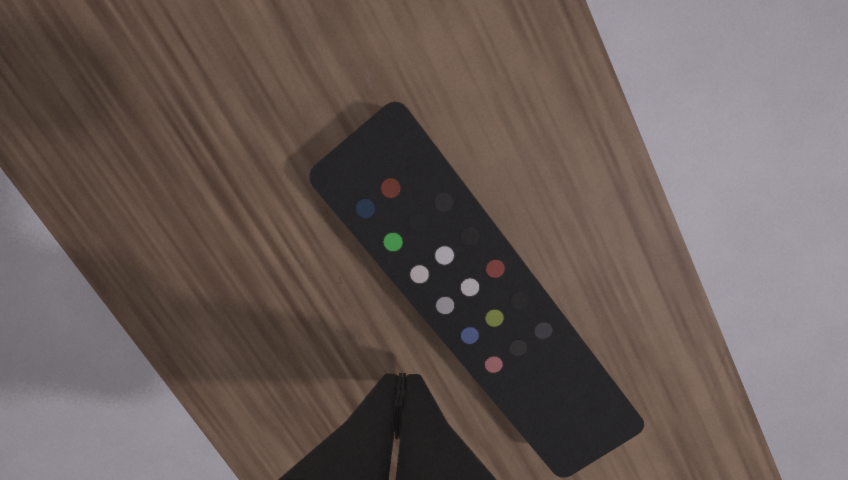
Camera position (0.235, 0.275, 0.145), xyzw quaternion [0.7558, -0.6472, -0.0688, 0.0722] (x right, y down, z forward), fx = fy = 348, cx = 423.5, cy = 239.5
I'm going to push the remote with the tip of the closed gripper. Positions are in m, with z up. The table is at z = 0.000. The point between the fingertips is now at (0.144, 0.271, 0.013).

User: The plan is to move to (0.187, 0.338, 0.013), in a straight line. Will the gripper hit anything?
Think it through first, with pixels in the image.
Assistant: Path of the gripper's tip: (402, 387) to (251, 266)
Height above the table: 0.013 m to 0.013 m
Nothing is in the way.
Answer: No
